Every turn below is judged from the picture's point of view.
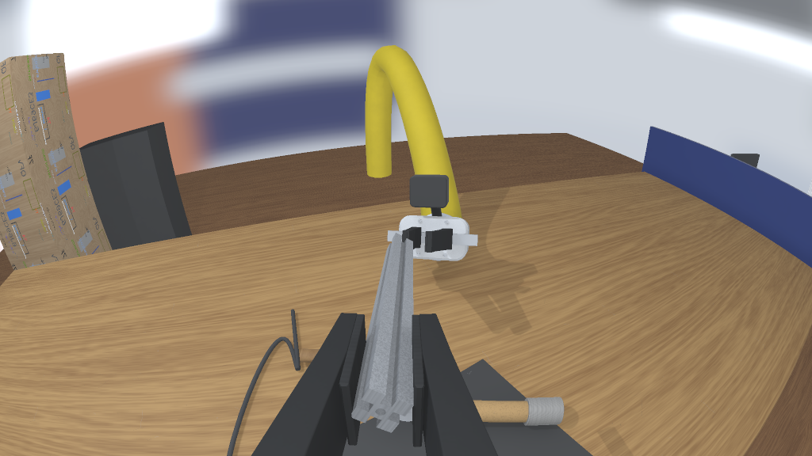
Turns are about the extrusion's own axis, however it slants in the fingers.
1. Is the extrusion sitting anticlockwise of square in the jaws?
no
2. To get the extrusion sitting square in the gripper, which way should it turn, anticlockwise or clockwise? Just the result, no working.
anticlockwise
